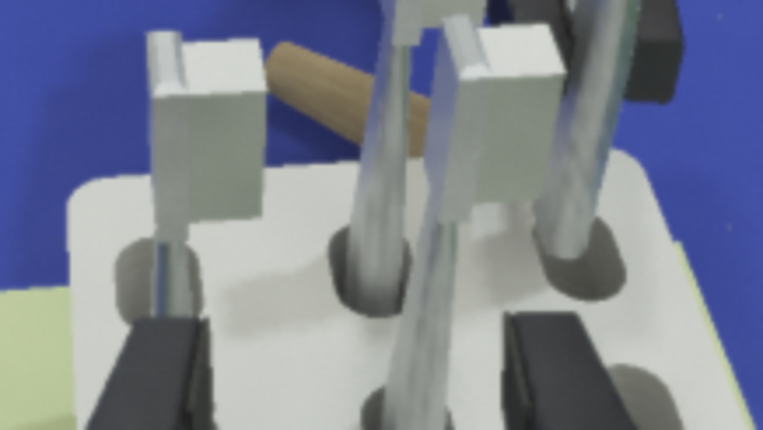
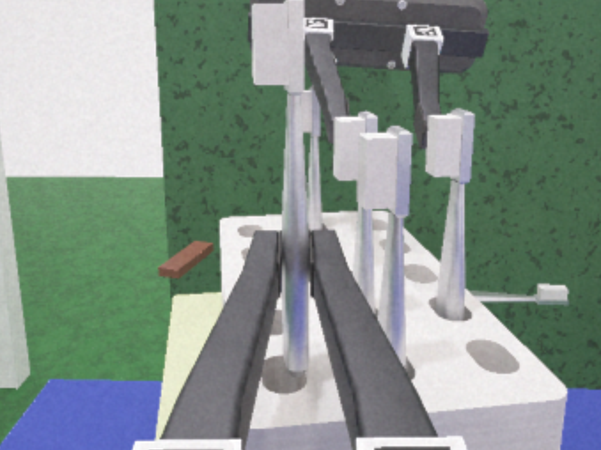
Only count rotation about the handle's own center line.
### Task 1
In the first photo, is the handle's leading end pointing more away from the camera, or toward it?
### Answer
away

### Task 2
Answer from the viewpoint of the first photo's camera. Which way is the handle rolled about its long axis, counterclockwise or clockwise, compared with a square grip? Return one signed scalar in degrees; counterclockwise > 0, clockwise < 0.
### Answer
8

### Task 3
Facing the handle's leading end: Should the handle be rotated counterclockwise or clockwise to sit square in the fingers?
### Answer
counterclockwise
